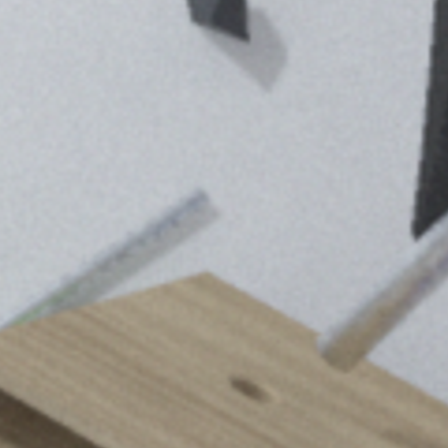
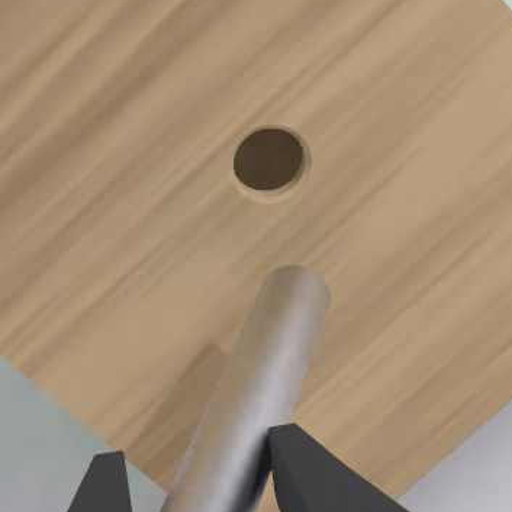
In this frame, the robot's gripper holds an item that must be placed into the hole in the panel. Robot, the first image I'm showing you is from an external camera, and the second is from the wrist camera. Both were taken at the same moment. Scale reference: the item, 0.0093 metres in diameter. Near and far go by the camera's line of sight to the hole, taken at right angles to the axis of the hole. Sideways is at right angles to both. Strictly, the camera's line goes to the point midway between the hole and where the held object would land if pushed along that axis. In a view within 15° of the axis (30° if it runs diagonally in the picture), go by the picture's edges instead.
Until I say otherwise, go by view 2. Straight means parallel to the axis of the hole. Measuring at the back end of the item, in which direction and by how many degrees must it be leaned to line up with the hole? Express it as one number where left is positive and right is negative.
-24°
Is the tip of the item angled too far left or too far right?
Too far right
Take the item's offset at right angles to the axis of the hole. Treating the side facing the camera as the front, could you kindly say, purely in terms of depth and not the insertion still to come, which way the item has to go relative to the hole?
Toward the front
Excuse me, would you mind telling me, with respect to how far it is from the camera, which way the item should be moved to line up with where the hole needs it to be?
Nearer the camera
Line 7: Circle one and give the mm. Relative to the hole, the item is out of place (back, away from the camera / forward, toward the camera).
Back, away from the camera, 14 mm
